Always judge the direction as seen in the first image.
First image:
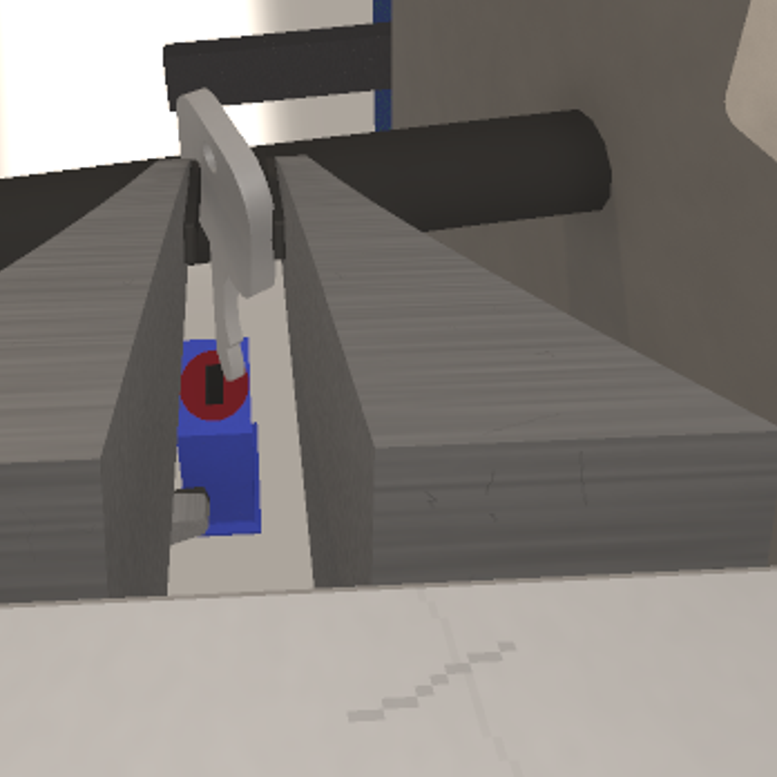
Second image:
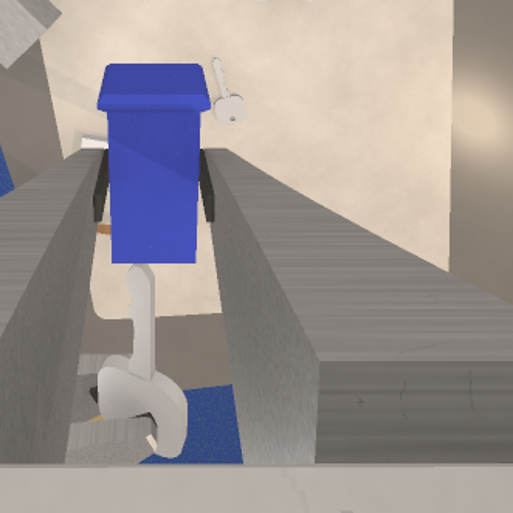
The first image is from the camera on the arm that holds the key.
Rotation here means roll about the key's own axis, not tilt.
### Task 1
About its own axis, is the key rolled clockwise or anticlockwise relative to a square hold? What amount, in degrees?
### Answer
25° anticlockwise
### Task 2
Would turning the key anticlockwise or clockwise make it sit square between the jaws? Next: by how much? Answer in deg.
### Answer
25° clockwise
